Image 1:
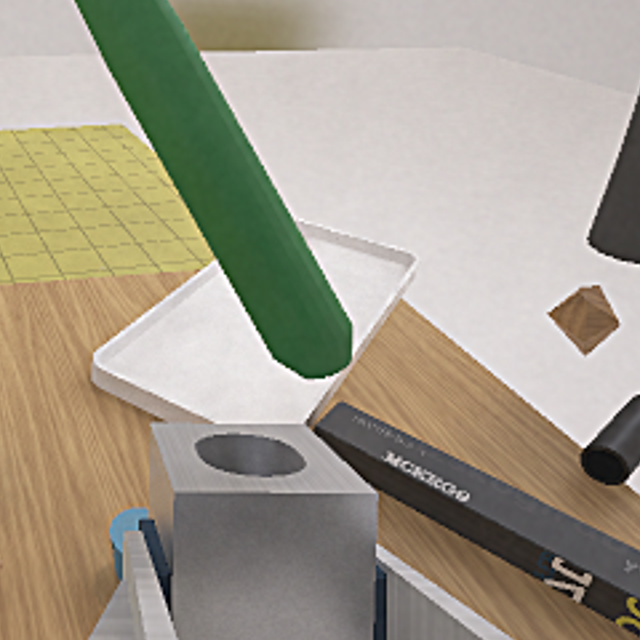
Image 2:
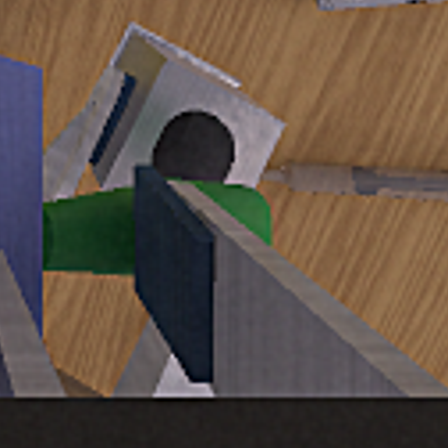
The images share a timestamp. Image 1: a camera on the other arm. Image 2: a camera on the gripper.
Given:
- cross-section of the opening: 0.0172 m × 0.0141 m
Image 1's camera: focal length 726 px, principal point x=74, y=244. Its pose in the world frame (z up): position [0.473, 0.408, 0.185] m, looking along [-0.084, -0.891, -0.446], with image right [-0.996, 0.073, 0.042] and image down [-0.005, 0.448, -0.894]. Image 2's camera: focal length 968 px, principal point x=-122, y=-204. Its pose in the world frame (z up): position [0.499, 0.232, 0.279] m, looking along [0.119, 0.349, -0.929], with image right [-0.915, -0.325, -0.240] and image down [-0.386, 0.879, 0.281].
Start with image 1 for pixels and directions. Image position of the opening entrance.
x=248, y=453
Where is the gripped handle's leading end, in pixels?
x=326, y=368
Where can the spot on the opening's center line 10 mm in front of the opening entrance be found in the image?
x=250, y=381
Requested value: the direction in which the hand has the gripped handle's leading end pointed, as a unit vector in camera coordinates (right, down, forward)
[0.50, 0.87, 0.03]
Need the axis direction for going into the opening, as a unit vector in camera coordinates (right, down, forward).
[-0.01, 1.00, 0.05]
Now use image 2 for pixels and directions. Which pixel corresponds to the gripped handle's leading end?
x=248, y=223
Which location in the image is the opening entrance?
x=193, y=157
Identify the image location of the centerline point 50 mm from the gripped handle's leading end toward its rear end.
x=168, y=228
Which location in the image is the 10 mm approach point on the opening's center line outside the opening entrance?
x=206, y=172
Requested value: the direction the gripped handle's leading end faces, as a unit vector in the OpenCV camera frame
[0.51, 0.33, 0.79]
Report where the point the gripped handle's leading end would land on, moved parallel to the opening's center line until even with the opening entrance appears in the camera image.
x=229, y=200
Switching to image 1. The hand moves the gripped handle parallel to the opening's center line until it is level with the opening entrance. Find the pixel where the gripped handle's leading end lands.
x=324, y=463
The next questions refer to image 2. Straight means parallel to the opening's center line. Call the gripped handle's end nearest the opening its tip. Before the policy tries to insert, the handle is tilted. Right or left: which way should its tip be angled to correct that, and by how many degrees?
Left, 26 degrees
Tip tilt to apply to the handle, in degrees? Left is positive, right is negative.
+26°
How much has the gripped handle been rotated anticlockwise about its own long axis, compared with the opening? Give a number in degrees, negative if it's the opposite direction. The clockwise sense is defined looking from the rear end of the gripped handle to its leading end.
+29
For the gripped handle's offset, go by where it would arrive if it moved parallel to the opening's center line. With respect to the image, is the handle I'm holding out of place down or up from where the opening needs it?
down
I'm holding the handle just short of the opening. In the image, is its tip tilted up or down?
Down
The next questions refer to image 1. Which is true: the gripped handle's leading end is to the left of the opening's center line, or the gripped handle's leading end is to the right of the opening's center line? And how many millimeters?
Right, 10 mm
